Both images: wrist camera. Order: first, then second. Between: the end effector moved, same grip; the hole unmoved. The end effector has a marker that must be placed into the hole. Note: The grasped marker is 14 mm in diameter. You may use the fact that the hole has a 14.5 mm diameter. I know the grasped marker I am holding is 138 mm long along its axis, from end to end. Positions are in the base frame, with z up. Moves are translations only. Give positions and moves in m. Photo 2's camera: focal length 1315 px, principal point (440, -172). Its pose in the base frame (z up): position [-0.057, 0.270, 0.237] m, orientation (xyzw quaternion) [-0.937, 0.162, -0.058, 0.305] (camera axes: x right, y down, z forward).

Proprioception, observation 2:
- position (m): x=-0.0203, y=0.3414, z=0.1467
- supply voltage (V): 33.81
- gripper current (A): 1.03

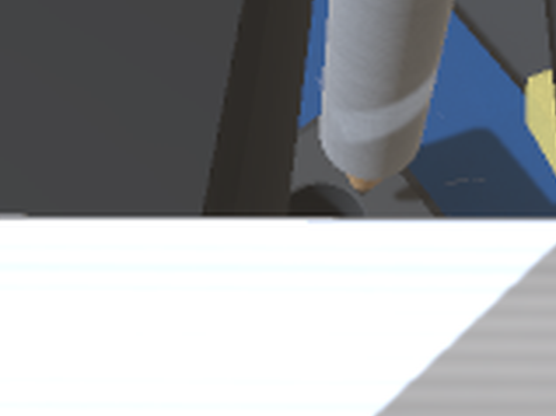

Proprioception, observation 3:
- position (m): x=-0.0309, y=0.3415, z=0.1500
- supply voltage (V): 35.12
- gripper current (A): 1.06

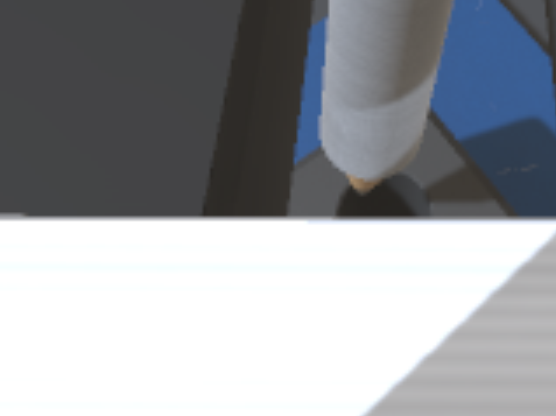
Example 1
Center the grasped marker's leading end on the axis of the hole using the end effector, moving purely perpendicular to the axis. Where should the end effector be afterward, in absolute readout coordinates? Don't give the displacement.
x=-0.0279, y=0.3404, z=0.1500
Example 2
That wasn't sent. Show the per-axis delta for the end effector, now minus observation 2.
x=-0.0106, y=0.0001, z=0.0033
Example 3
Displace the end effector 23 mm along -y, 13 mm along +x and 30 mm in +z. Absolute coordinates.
x=-0.0179, y=0.3185, z=0.1800
